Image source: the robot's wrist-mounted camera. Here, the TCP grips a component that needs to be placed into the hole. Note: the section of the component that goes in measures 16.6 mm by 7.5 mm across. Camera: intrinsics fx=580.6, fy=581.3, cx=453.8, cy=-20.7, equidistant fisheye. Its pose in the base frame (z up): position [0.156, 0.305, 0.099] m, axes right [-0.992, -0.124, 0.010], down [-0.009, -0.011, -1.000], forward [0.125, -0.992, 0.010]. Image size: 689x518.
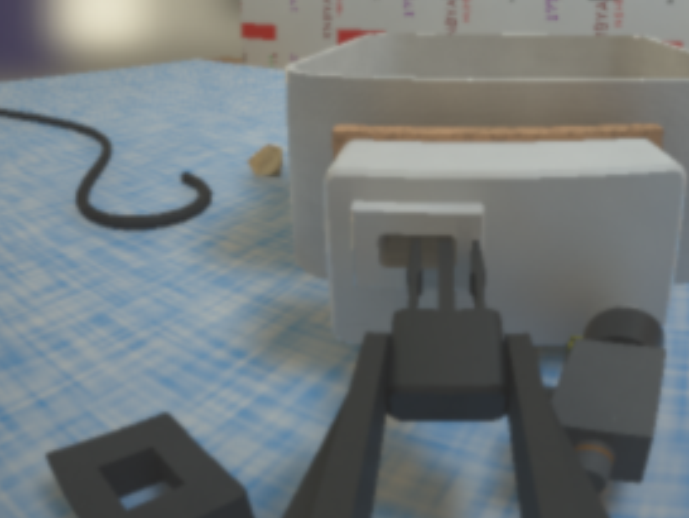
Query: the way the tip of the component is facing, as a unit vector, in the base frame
[0.14, -0.97, 0.19]
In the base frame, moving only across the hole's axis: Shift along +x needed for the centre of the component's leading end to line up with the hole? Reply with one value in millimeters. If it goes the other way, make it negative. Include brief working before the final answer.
Move right ≈ -6.5 mm, along [-0.99, -0.13, -0.06]
Move farther from the camera ≈ 0.8 mm, along [0.06, 0.01, -1.00]
x: -6.5 × -0.99 + 0.8 × 0.06 = 6.5 mm
So: 6.5
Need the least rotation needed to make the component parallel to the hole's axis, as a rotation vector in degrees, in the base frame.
[11, 1, -1]
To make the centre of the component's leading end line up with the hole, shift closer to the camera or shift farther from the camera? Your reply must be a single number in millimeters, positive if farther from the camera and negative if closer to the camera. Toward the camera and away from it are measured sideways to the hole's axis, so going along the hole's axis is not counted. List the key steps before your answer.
Tip at (445, 252), hole at (417, 251)
Gap along the axis ≈ 1.0 mm
Pushed straight in, it lands at (445, 251)
Its miss has a component of 2.9 px closer to the camera
Scale that way ≈ 3.8 px/mm
Offset = 2.9 / 3.8 = 0.8 mm
So: 0.8
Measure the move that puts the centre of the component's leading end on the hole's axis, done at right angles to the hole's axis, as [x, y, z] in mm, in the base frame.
[6.5, 0.9, -0.4]
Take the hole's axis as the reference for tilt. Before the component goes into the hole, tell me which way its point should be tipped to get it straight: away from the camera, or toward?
Away
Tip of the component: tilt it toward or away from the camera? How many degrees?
Away, 11°
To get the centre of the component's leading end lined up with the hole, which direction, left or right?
left
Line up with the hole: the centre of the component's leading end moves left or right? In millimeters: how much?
6.5 mm left
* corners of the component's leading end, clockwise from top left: (412, 239), (479, 239), (478, 265), (413, 264)
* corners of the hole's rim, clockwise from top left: (377, 233), (456, 235), (456, 269), (378, 267)
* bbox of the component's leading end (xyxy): [412, 239, 479, 265]
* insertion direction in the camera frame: [-0.01, 0.01, 1.00]
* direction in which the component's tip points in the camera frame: [-0.02, -0.18, 0.98]
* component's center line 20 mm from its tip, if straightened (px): (445, 296)
